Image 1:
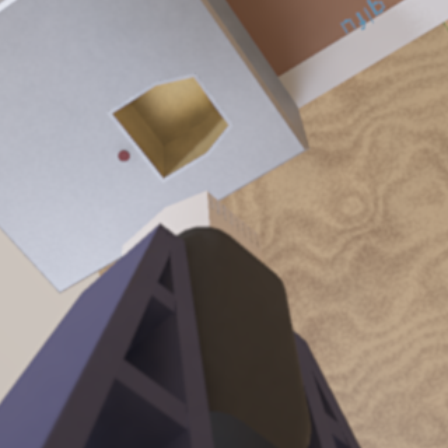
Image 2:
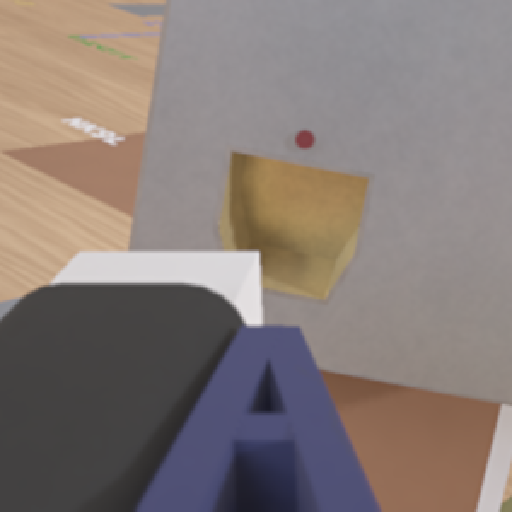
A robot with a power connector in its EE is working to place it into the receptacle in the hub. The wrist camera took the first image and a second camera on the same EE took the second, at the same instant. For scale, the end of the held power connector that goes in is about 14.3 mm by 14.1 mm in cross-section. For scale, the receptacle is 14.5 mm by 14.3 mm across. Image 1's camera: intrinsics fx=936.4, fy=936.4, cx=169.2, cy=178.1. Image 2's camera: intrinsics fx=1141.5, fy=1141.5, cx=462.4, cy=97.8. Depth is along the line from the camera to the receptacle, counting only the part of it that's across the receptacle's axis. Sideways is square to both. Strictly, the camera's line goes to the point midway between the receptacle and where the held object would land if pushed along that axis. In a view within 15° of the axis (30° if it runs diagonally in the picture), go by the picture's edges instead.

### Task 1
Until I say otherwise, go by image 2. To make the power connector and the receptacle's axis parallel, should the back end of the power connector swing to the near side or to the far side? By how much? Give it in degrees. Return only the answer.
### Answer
0°
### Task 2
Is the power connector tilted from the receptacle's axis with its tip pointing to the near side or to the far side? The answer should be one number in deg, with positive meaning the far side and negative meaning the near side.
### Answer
0
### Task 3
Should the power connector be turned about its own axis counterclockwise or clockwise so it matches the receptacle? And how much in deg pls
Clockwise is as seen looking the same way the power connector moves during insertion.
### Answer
12° clockwise
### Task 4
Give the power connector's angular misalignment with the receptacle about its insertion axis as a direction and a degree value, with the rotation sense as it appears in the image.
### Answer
anticlockwise 12 deg
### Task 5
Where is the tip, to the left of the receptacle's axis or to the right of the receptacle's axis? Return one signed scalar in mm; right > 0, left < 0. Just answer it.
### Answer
-4.9
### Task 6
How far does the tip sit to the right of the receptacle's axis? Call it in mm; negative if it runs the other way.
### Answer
-4.9
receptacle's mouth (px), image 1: (174, 124)
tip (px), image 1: (196, 244)
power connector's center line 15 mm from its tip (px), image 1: (199, 311)
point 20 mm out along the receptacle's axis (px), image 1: (174, 186)
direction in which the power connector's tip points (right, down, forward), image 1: [0.00, -0.49, 0.87]
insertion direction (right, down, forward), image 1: [0.00, -0.49, 0.87]
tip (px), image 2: (174, 333)
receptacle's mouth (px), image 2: (288, 228)
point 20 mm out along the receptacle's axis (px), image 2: (255, 303)
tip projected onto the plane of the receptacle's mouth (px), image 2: (241, 219)
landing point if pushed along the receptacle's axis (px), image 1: (192, 147)
